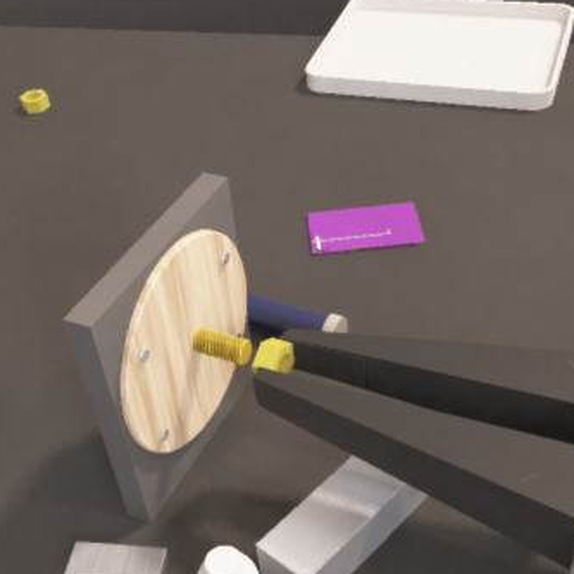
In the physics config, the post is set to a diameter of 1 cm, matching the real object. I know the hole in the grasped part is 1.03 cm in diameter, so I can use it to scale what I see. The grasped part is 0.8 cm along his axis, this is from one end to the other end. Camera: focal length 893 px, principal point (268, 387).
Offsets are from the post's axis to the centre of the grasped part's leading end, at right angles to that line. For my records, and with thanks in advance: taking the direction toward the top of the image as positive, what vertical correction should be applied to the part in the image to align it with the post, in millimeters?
+1.0 mm

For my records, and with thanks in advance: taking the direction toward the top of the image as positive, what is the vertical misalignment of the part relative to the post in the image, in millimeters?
-1.0 mm
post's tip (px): (245, 353)
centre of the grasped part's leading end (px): (263, 360)
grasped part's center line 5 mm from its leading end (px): (275, 364)
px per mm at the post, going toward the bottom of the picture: 2.7
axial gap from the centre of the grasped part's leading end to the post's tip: 7.7 mm
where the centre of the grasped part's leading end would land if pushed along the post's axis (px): (244, 355)
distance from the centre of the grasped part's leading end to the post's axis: 1.1 mm
